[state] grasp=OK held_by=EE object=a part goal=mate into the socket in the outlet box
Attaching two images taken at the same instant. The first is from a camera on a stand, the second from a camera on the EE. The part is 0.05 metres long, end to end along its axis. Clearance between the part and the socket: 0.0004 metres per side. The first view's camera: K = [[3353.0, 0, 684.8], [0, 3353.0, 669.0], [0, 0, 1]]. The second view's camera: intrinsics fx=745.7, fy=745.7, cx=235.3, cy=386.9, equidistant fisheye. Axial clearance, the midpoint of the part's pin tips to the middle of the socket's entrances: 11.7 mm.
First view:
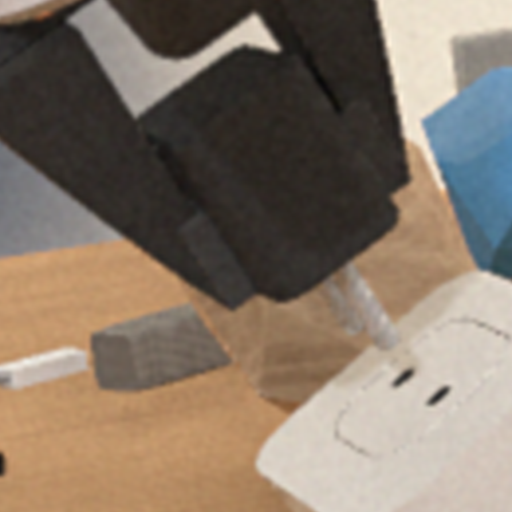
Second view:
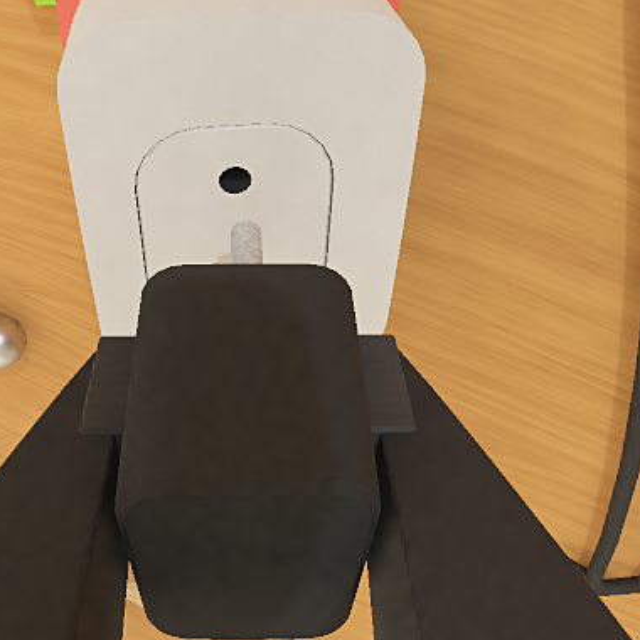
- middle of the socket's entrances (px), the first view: [420, 386]
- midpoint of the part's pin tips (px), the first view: [374, 336]
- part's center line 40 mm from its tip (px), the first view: [242, 139]
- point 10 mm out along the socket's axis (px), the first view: [384, 342]
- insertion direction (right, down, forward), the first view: [0.57, 0.70, 0.43]
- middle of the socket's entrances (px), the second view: [236, 229]
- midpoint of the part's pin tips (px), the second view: [246, 279]
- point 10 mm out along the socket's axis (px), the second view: [241, 268]
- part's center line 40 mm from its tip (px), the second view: [247, 508]
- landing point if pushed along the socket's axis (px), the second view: [239, 233]
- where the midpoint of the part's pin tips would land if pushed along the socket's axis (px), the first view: [416, 388]
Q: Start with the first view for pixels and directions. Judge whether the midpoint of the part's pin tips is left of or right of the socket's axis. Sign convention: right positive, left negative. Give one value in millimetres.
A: -1
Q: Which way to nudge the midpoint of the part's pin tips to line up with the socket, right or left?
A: right
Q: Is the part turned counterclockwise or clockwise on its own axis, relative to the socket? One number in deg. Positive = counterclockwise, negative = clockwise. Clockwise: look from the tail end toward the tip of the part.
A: 0
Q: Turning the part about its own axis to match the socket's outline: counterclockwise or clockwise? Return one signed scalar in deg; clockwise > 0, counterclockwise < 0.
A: 0
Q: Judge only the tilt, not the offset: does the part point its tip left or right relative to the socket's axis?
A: left
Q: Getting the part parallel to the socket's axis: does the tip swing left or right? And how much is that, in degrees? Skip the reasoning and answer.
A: right, 5 deg
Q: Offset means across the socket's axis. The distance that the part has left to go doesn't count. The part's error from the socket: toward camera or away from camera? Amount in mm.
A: Away from camera, 1 mm.
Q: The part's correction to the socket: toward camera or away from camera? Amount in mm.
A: Toward camera, 1 mm.
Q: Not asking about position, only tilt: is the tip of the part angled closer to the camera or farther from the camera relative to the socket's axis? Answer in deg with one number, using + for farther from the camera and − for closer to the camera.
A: -1
